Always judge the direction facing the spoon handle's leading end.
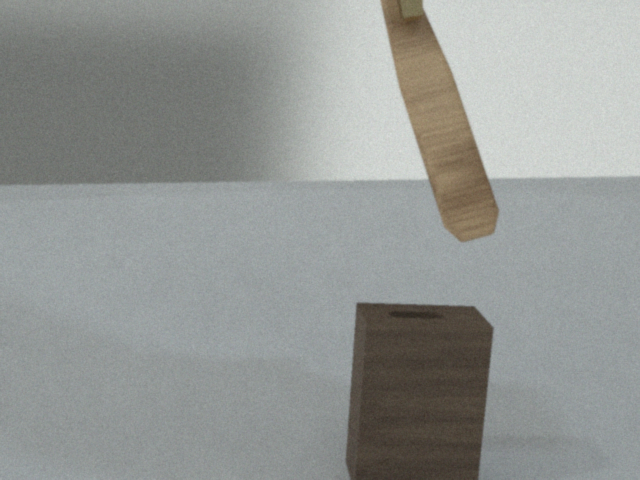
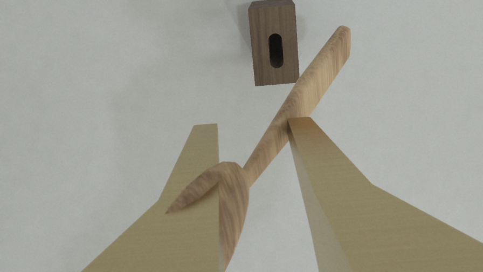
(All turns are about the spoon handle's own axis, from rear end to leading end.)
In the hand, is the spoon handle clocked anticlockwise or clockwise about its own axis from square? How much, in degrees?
8 deg clockwise
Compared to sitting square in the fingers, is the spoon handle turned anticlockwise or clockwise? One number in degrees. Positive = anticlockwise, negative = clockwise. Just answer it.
-8
